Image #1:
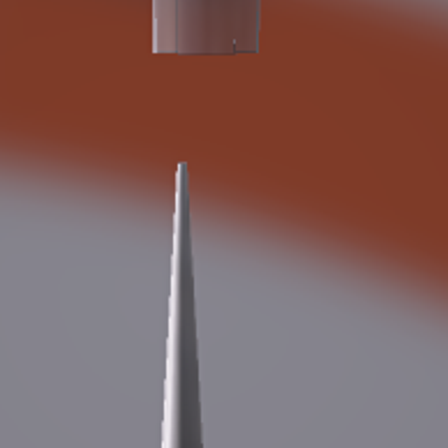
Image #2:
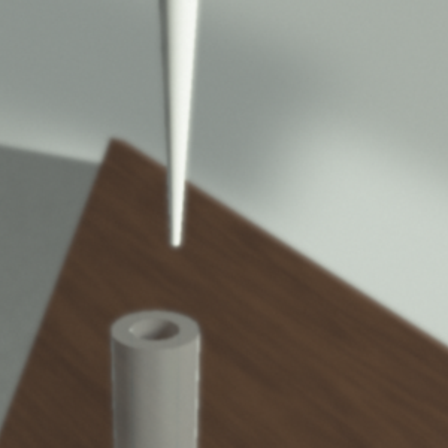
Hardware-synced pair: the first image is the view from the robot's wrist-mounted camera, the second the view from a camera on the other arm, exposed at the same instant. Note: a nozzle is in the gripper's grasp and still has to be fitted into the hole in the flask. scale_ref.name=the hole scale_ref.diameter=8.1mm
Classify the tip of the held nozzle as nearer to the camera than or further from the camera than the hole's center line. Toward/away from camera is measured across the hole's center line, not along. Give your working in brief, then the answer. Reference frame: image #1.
Image #1: tip at (182, 163), hole at (206, 52)
Image #2: tip at (175, 243), hole at (155, 329)
Let g be the gap along the axis, d the offset away from image #1's camera, and s the offset to the right in image #1
s ≈ -3.3 mm
In image #1 it looks 15.5 mm out along the axis: 1.0 g - 0.02 d = 15.5
In image #2 it looks 3.1 mm across the axis (right is positive): 0.67 d - 0.74 s = 3.1
Solving: g = 15.5 mm, d = 1.0 mm
=> further

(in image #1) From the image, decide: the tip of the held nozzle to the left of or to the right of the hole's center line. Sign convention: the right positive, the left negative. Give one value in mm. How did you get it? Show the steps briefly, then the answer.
Tip at (182, 163), hole at (206, 52)
Gap along the axis ≈ 15.5 mm
Pushed straight in, it lands at (182, 52)
Its miss has a component of 23.7 px to the left
Scale that way ≈ 7.17 px/mm
Offset = 23.7 / 7.17 = 3.3 mm
=> -3.3

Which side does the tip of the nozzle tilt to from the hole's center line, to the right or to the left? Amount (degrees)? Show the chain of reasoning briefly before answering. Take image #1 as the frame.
Tip at (182, 163)
30 mm back along its center line: (182, 361)
If it were straight, that would be at (182, 361)
The difference has a component of 0.0 px to the left
At about 6.6 px/mm, that's 0.0 / 6.6 = 0.0 mm
Its tail end leans asin(0.0 / 30) = 0° that way
=> 0°

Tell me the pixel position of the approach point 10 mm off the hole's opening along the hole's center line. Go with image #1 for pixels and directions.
(205, 125)

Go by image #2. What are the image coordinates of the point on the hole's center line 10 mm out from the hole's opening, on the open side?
(155, 273)

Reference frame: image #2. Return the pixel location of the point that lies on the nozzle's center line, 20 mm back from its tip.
(176, 113)

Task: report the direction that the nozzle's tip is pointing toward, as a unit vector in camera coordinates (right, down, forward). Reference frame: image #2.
[0.00, 0.89, 0.45]

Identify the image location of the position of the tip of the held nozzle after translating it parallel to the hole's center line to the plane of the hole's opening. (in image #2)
(174, 333)
